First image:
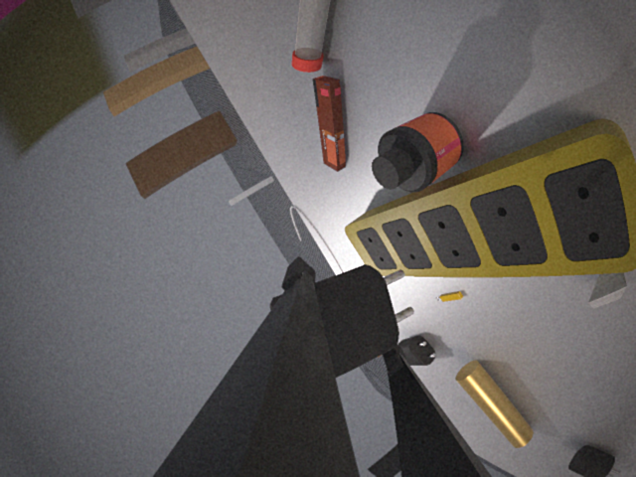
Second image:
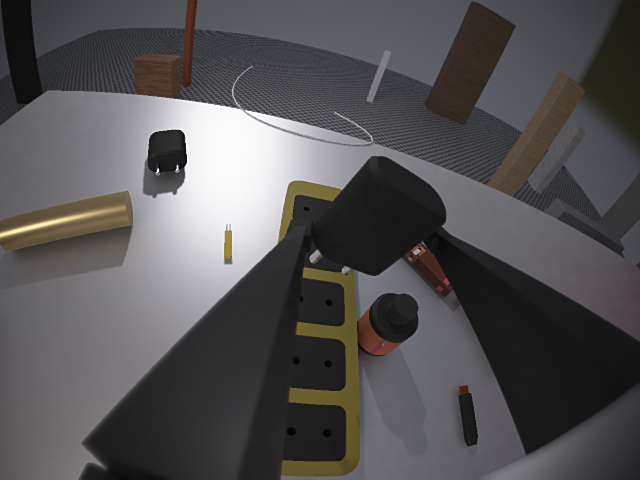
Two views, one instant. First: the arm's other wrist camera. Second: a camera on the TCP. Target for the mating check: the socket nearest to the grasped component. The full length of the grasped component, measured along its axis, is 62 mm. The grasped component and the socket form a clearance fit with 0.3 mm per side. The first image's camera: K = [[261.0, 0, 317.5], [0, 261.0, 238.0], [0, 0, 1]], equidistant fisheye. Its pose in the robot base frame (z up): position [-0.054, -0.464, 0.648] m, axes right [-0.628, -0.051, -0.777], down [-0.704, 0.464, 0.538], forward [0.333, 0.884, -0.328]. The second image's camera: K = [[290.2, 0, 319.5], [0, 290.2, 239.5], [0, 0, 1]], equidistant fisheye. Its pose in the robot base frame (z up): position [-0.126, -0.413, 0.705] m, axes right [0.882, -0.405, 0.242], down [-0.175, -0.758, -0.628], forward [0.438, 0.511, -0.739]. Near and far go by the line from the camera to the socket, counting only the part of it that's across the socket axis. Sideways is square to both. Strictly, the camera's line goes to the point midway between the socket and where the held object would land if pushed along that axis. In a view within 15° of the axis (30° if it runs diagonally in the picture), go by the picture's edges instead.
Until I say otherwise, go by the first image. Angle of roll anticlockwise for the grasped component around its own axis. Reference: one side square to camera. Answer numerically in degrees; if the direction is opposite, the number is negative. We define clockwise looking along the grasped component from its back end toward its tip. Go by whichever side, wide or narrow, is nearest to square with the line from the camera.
-20
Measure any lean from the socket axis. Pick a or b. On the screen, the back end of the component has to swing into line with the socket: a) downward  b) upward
a
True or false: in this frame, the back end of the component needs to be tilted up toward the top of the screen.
False
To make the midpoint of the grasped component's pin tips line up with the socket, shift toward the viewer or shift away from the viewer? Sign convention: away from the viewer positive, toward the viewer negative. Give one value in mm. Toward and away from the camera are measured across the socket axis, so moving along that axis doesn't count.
2.0
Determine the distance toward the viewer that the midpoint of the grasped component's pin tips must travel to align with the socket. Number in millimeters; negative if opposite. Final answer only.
-2.0
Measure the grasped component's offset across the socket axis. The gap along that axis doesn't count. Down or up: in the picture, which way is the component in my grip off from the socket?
down
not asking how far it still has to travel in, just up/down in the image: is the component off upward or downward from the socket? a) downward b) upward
a
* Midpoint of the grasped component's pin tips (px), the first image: (407, 292)
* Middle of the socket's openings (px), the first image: (448, 239)
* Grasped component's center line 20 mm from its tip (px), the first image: (373, 308)
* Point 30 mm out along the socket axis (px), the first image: (417, 271)
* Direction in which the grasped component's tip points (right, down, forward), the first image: [0.90, -0.28, 0.34]
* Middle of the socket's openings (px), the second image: (314, 300)
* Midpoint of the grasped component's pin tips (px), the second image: (329, 266)
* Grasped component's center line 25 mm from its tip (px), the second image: (358, 239)
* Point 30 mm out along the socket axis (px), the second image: (326, 275)
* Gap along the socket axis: 43.5 mm
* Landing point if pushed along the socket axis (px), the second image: (310, 305)
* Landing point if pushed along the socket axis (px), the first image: (455, 242)
